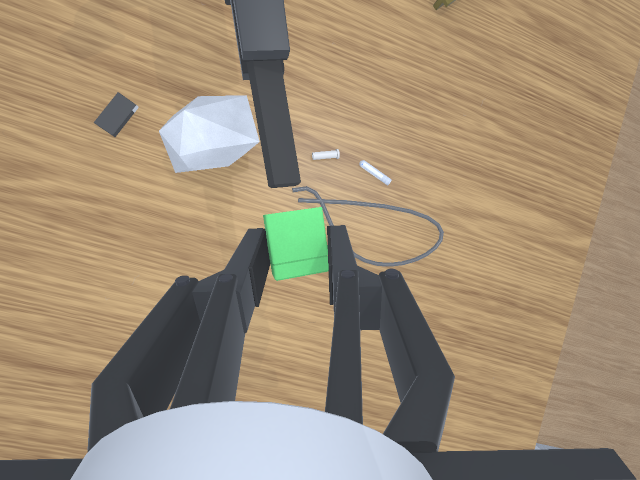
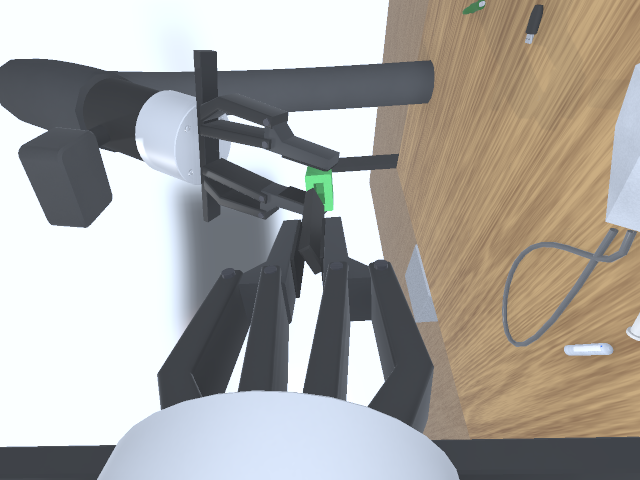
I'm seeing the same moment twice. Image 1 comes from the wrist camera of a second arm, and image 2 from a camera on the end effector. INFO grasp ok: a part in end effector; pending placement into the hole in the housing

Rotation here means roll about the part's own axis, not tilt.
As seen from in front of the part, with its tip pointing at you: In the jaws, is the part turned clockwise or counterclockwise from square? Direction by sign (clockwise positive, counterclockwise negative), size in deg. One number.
24.5

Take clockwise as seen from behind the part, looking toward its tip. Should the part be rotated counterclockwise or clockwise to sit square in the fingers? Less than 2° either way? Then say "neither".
Clockwise

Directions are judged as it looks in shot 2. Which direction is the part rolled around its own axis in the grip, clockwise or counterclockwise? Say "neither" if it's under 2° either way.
Counterclockwise

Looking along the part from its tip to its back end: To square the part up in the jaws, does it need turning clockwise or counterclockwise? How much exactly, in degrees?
Counterclockwise, 24.5°

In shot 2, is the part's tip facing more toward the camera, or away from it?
Away
